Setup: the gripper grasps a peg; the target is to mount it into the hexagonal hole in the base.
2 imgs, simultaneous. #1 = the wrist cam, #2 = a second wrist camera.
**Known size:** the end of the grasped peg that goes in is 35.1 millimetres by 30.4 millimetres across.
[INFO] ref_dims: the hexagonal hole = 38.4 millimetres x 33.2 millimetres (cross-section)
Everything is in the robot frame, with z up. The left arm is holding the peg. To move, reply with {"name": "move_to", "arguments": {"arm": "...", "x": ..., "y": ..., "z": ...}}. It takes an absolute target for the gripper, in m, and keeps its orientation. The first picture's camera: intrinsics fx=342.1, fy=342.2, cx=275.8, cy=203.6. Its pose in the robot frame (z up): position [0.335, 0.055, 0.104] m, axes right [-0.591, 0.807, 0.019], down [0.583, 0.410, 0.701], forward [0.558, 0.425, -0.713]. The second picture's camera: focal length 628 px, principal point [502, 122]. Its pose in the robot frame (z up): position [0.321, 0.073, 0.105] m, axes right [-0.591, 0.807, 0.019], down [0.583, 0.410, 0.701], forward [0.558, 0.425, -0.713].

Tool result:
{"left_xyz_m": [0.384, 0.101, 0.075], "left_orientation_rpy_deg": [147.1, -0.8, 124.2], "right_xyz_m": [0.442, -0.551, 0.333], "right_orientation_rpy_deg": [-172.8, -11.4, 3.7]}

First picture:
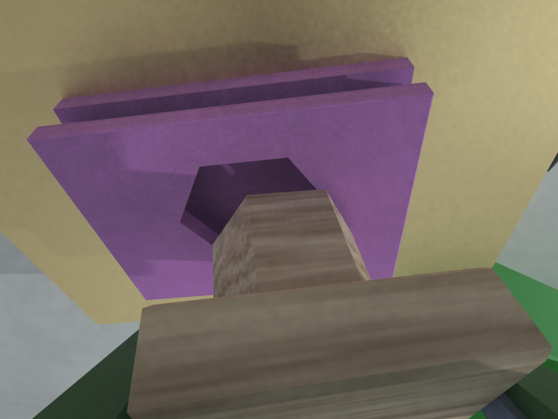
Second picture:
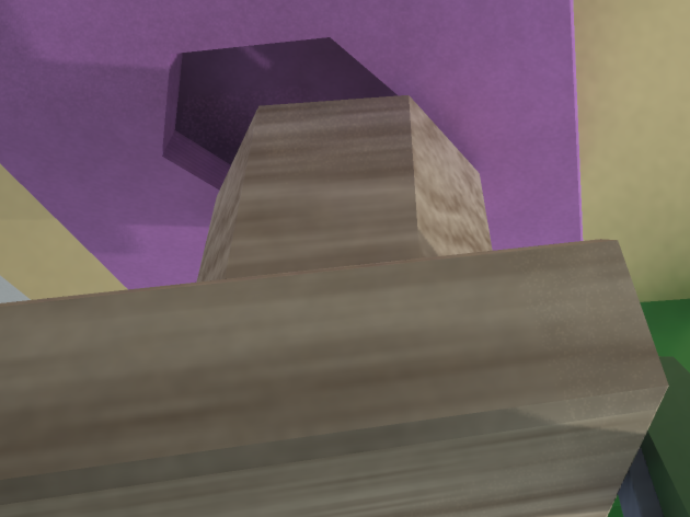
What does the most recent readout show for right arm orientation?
[-172.8, -11.4, 3.7]

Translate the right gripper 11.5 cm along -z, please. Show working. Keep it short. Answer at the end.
Now at [0.442, -0.551, 0.333]
Move by [0.000, 0.000, -0.115]
x: 0.442 + 0.000 = 0.442
y: -0.551 + 0.000 = -0.551
z: 0.333 - 0.115 = 0.218
Answer: {"name": "move_to", "arguments": {"arm": "right", "x": 0.442, "y": -0.551, "z": 0.218}}
